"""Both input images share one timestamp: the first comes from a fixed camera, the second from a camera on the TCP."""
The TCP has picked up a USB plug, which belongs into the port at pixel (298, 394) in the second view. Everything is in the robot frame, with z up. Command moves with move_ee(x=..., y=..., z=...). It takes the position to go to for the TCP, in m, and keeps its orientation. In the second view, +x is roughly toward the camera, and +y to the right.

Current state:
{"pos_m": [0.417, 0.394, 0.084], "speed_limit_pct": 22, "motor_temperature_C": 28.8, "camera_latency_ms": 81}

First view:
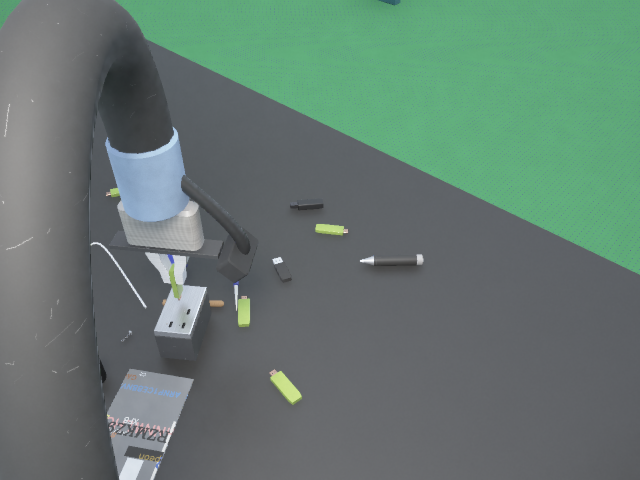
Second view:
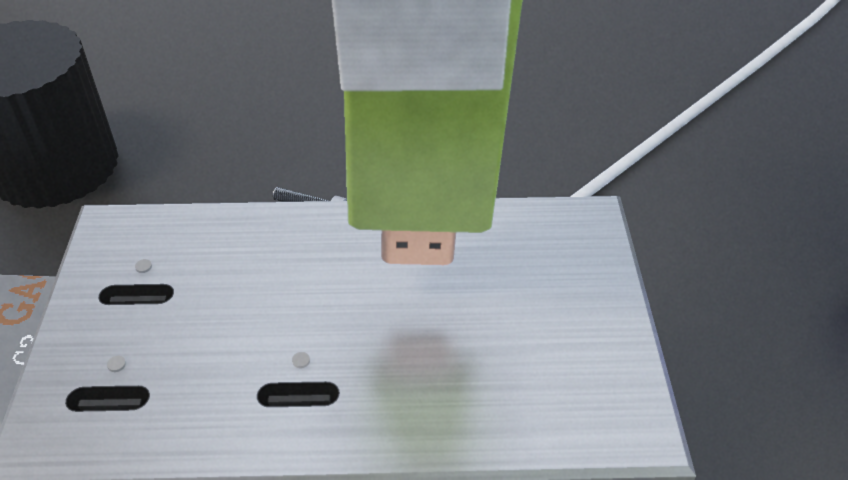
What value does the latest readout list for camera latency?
81 ms

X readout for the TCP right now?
0.417

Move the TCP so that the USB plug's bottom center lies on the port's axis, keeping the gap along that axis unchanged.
move_ee(x=0.430, y=0.381, z=0.084)

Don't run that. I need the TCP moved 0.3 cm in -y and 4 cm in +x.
move_ee(x=0.457, y=0.391, z=0.084)
